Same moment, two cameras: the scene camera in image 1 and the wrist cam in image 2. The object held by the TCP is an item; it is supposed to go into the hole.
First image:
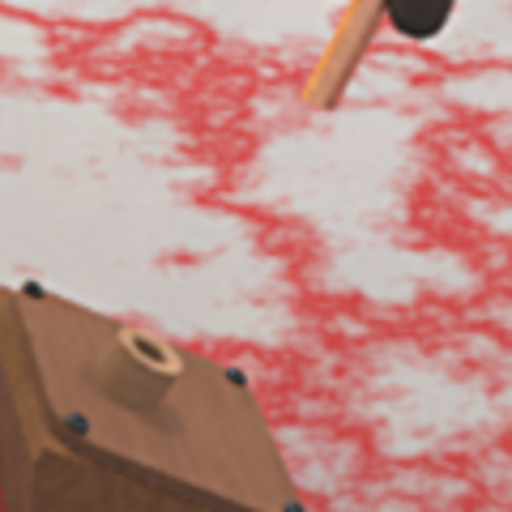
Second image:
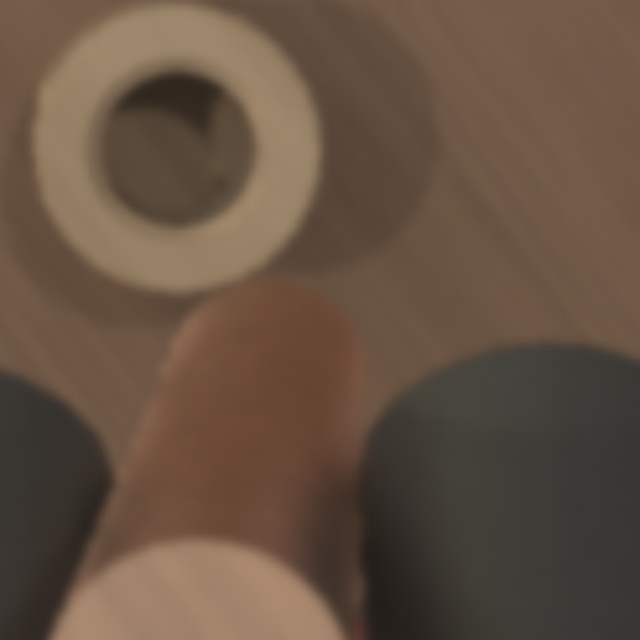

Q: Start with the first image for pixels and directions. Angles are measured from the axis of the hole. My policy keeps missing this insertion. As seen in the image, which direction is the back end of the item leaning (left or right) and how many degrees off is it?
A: Left, 6.1 degrees
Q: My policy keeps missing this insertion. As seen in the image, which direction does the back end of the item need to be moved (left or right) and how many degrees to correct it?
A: Right, 6.1 degrees
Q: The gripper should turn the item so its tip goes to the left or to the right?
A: So the tip goes to the left.
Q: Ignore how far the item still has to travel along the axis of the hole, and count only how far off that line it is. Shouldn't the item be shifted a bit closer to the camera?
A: No
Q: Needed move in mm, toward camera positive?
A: -3 mm
